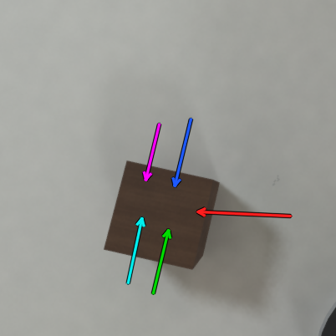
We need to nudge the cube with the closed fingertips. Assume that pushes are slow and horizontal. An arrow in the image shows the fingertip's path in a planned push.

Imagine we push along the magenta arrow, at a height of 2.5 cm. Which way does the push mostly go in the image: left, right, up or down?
down

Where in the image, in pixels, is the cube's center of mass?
(168, 212)

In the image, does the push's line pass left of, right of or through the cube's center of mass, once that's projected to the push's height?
Left of it

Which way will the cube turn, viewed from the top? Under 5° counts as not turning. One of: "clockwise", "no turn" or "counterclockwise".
counterclockwise
